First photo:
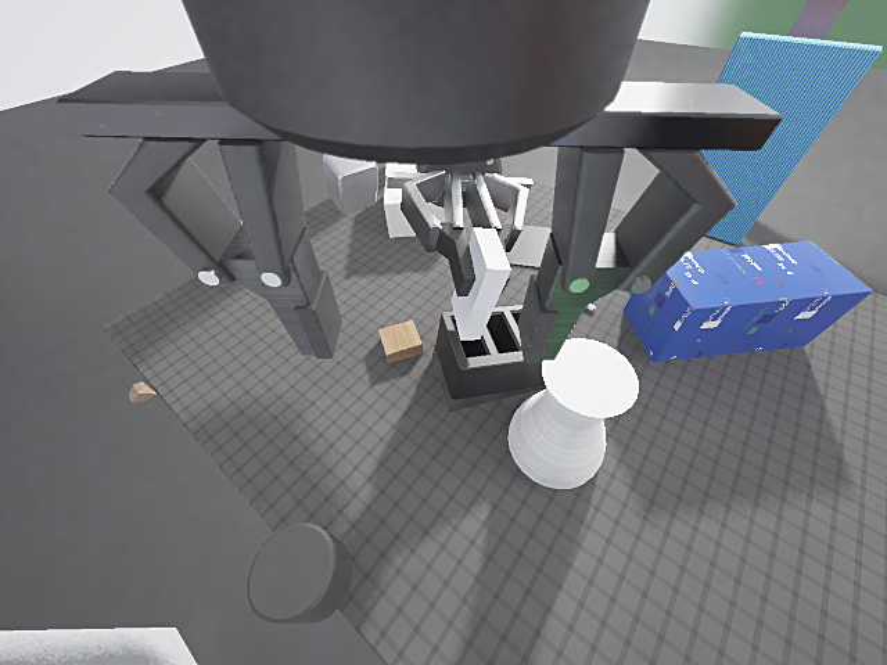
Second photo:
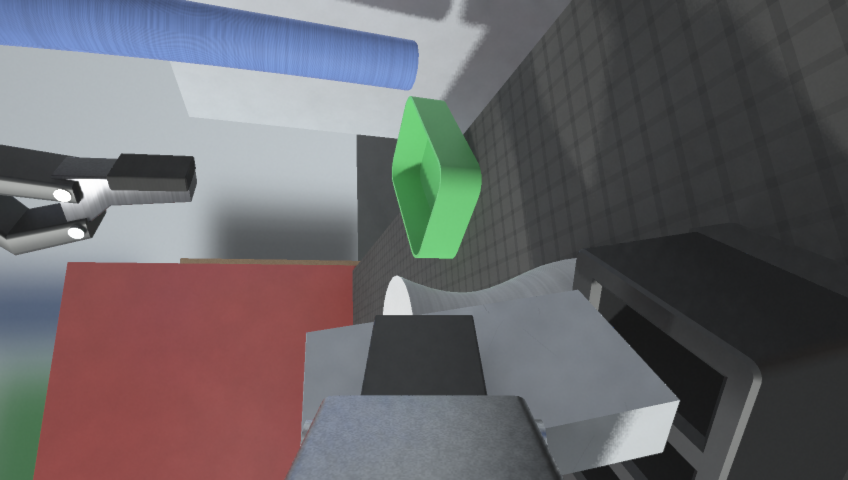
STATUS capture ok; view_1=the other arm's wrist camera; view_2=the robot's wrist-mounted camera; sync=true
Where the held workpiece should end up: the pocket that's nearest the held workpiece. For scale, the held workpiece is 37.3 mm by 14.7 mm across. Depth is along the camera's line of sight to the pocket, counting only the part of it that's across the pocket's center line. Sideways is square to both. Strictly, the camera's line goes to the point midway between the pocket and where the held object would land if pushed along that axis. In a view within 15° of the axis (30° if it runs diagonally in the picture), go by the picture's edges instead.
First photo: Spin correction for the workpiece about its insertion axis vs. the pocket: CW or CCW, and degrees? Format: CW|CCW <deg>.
CCW 4.1
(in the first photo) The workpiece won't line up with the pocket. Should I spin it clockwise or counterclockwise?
Spin it 4.1° counterclockwise.
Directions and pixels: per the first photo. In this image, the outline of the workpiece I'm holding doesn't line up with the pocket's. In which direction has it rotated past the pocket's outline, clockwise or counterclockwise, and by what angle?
Clockwise, 4.1°.
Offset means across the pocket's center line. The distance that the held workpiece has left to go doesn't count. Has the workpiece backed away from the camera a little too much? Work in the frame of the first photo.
Yes
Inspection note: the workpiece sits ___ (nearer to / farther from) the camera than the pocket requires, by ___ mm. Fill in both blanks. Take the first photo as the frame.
Farther from, 2 mm
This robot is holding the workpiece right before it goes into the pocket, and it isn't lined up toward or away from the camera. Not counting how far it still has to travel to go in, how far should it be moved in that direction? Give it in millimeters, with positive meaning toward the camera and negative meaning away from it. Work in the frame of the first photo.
+2 mm
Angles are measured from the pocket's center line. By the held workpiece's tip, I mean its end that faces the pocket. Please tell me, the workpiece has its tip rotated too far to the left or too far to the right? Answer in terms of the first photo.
Too far to the left.
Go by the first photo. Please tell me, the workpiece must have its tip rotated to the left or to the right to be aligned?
To the right.
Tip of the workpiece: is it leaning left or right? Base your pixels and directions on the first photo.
Left.
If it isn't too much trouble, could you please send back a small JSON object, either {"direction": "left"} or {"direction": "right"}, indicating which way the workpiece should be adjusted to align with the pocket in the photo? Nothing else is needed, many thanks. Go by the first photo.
{"direction": "right"}
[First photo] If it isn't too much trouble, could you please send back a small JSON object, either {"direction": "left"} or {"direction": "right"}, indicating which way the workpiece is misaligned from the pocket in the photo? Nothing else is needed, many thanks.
{"direction": "left"}
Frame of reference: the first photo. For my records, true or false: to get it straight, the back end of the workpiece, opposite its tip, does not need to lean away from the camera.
False
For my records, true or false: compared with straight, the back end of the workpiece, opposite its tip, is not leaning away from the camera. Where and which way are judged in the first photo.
True
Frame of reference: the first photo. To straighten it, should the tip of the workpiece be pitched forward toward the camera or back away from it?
The tip should be pitched forward toward the camera.
